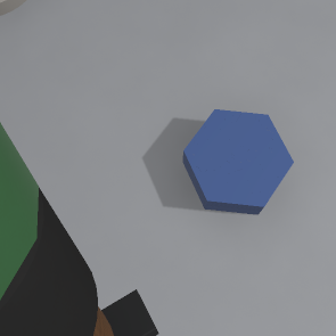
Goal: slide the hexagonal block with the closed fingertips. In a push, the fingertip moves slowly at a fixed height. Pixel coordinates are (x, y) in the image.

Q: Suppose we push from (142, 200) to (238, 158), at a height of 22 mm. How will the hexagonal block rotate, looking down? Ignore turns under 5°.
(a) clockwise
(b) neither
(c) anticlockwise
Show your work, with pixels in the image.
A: In the image, it goes mostly right.
The center of mass is at (236, 161).
The push's line passes through the center of mass.
Pushing right, through the center of mass, slides it with almost no turn.
Answer: b
